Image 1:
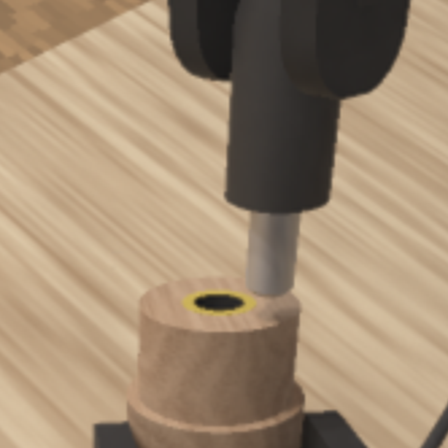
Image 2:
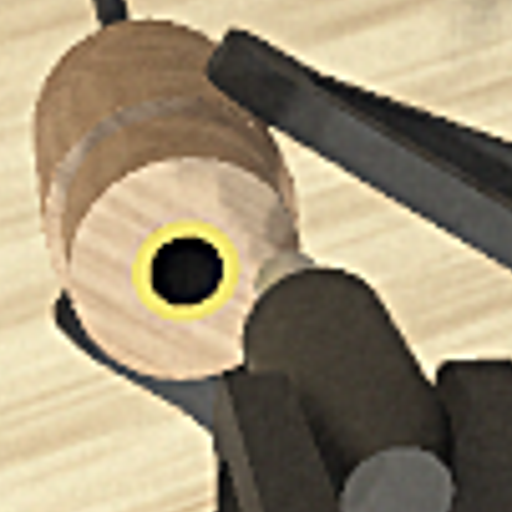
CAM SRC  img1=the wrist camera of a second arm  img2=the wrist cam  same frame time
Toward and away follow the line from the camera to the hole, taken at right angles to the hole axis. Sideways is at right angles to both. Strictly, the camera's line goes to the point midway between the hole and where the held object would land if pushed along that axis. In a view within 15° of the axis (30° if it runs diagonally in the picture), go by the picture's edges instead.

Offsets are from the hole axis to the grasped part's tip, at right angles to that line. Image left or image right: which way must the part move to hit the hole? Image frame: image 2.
Image left

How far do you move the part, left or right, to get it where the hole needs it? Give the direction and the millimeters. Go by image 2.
7.4 mm left

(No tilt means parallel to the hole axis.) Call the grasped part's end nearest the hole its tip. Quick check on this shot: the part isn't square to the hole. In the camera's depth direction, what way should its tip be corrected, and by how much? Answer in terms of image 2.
Away from the camera, 3°

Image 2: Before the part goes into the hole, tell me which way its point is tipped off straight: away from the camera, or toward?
Toward
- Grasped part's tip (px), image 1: [268, 291]
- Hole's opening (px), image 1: [218, 302]
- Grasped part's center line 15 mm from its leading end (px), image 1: [280, 159]
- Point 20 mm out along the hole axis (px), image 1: [227, 132]
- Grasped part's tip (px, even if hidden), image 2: [285, 278]
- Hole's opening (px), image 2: [186, 271]
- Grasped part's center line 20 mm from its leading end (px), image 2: [341, 387]
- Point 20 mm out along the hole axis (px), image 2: [215, 368]
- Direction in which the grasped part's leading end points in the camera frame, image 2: [-0.10, -0.49, 0.87]
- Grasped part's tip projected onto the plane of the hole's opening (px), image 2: [279, 263]
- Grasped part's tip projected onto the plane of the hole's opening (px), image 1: [266, 319]

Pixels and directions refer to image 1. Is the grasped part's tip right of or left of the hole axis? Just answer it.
Right

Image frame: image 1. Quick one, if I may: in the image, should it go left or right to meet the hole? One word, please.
left
